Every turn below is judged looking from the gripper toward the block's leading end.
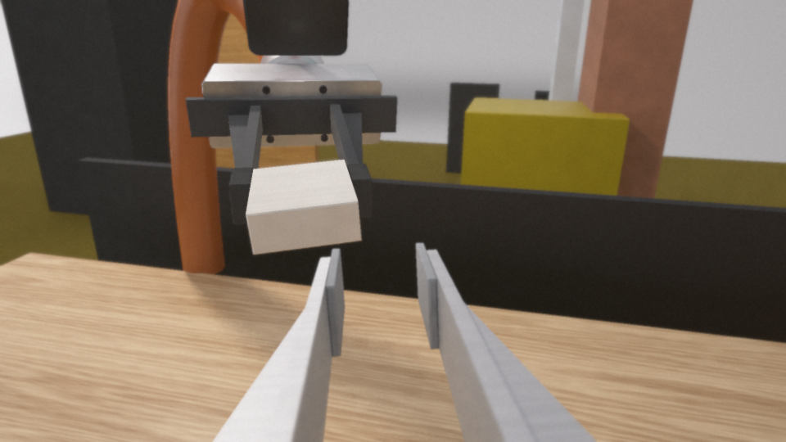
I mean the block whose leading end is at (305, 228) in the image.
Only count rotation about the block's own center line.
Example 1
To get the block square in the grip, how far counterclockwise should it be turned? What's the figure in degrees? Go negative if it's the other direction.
4
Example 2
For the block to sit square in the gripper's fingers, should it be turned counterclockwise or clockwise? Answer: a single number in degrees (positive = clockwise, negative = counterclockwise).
-4
